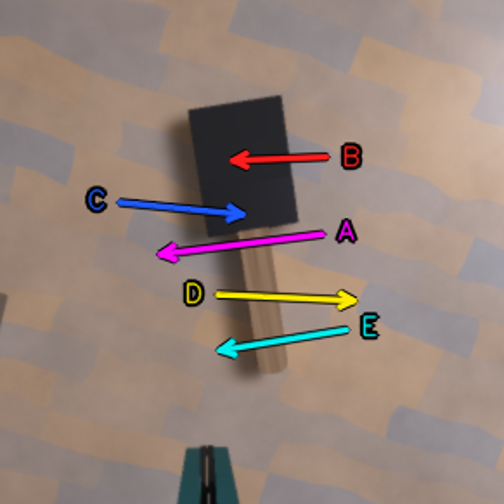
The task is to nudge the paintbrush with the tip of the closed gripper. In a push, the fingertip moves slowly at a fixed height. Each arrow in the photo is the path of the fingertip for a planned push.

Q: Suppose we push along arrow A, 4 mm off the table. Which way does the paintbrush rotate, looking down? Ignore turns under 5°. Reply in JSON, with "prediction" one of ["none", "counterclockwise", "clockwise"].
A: {"prediction": "clockwise"}
